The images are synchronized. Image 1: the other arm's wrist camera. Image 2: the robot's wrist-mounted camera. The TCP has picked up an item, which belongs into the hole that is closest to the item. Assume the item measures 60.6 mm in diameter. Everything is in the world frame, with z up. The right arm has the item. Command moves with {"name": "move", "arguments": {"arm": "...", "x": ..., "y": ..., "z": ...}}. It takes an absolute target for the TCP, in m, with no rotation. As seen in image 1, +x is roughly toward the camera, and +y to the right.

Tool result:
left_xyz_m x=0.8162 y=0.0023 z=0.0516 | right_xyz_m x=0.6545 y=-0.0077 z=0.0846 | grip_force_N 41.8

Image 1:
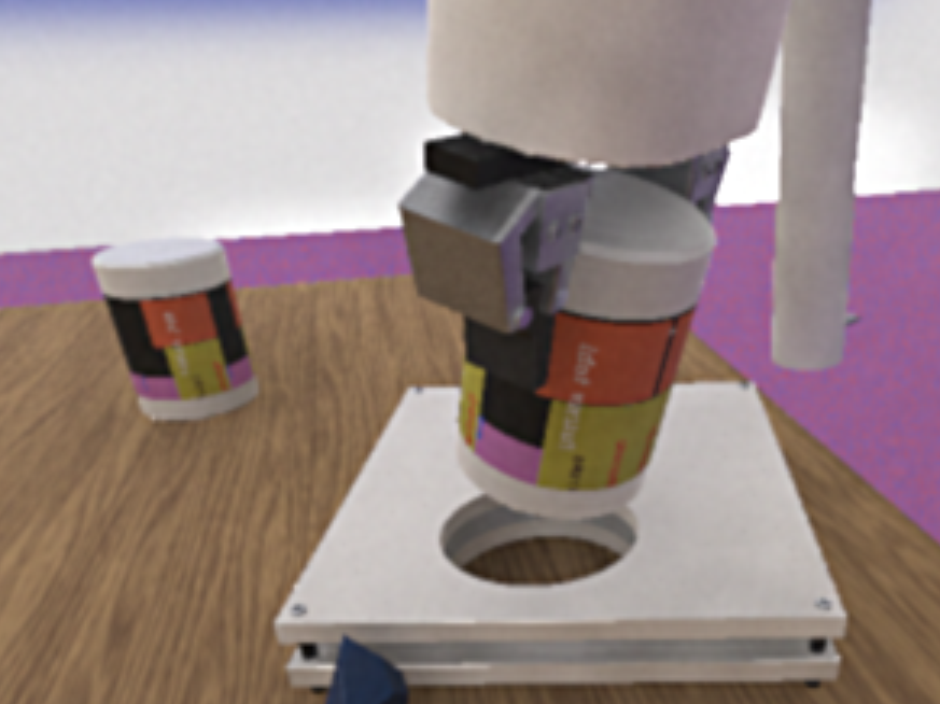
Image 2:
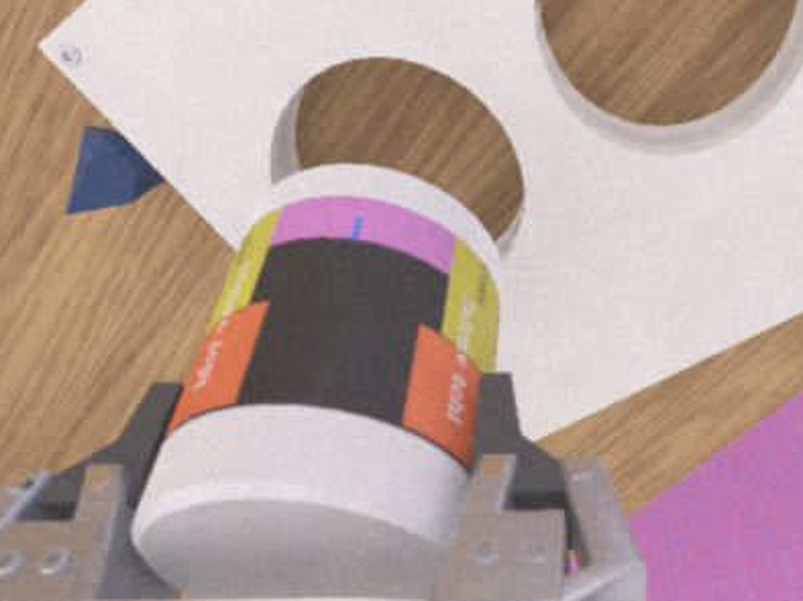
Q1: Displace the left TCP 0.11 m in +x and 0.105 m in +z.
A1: {"name": "move", "arguments": {"arm": "left", "x": 0.9262, "y": 0.0023, "z": 0.1566}}
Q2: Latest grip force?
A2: 41.8 N
